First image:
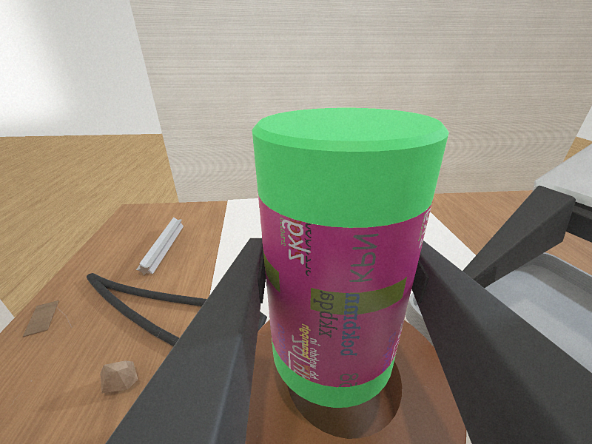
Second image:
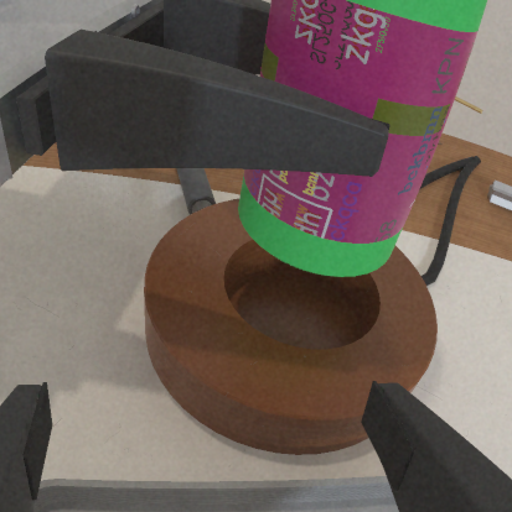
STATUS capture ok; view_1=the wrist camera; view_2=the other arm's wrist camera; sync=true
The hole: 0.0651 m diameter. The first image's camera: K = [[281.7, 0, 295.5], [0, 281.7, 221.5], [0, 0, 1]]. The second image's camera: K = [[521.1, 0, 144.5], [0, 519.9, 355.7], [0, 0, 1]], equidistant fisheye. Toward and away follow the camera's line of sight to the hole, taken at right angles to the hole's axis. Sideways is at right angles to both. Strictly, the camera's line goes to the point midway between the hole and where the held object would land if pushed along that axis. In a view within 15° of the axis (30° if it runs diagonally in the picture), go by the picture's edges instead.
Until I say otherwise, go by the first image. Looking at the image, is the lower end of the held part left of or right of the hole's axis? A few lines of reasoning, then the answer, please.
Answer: Bottom at [331, 347], hole at [342, 371]
Gap along the axis ≈ 24.9 mm
Pushed straight in, it lands at [328, 374]
Its miss has a component of 13.5 px left
Scale that way ≈ 1.8 px/mm
Offset = 13.5 / 1.8 = 7.5 mm
=> left
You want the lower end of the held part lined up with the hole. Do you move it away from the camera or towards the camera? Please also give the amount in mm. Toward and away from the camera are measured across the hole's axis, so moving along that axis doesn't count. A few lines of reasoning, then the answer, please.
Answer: The first image: bottom at [331, 347], hole at [342, 371]
The second image: bottom at [316, 224], hole at [303, 285]
Let g be the gap along the axis, d the offset away from the first image's camera, and s the offset to the right in the first image
s ≈ -7.5 mm
In the first image it looks 9.7 mm out along the axis: 0.52 g + 0.85 d + 0.03 s = 9.7
In the second image it looks 23.8 mm out along the axis: 0.73 g - 0.16 d - 0.66 s = 23.8
Solving: g = 25.0 mm, d = -3.6 mm
=> 3.6 mm away
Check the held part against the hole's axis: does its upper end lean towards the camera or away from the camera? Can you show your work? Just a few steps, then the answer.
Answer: If it were straight, the held part would be seen about 35° from end-on
It's seen about 37° from end-on
Its upper end leans 37 - 35 = 2° away from the camera, so its bottom points towards the camera
=> away
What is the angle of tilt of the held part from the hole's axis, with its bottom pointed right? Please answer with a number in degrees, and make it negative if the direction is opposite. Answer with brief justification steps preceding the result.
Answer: Bottom at [331, 347]
50 mm back along its center line: [336, 272]
If it were straight, that would be at [339, 275]
The difference has a component of 3.5 px left
At about 2.35 px/mm, that's 3.5 / 2.35 = 1.5 mm
Its upper end leans asin(1.5 / 50) = 2° that way, so its bottom points right
=> 2
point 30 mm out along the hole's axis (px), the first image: [347, 338]
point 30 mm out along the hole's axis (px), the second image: [319, 227]
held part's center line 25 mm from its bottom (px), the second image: [332, 169]
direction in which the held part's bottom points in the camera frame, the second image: [-0.02, 0.60, 0.80]
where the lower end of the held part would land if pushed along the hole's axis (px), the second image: [303, 271]
